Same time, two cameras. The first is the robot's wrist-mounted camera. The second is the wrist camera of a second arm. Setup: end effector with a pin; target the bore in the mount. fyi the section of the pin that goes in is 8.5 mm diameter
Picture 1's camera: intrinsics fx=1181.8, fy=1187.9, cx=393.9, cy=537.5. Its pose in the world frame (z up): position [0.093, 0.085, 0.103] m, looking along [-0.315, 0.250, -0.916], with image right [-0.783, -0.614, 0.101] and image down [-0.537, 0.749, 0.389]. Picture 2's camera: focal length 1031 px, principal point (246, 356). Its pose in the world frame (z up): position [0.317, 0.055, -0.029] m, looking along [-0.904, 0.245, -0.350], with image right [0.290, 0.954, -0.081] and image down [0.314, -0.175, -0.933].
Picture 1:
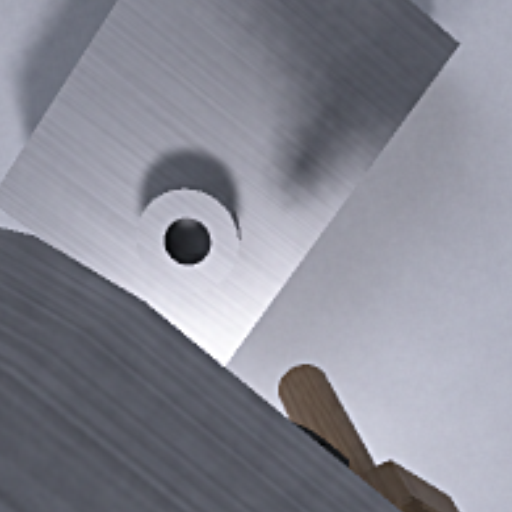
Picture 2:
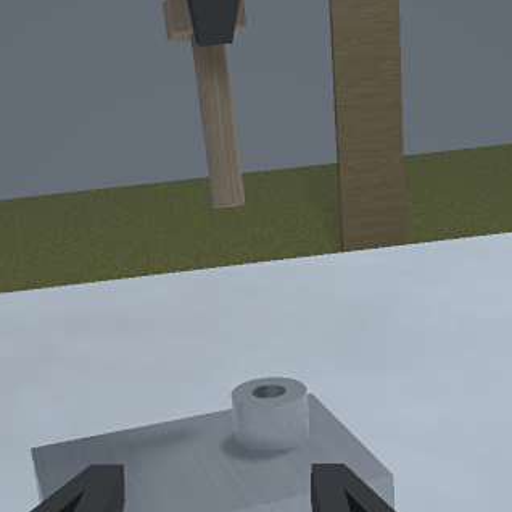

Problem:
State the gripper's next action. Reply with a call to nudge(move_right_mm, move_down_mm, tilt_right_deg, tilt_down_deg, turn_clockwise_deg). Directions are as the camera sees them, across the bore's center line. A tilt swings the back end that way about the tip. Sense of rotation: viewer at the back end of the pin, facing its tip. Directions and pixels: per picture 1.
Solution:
nudge(-20.2, -16.9, -11, -10, 0)
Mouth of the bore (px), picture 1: (187, 241)
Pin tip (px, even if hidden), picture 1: (302, 387)
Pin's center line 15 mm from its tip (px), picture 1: (324, 428)
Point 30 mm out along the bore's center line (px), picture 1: (177, 270)
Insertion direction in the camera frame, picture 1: [-0.10, -0.39, 0.92]
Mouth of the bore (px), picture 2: (268, 391)
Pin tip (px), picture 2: (229, 205)
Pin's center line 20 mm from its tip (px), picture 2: (219, 129)
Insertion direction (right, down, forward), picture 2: [0.08, 0.93, 0.35]
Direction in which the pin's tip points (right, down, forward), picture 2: [0.13, 0.99, 0.10]
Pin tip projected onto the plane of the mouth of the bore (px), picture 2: (242, 358)
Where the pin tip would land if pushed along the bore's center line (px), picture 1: (296, 327)
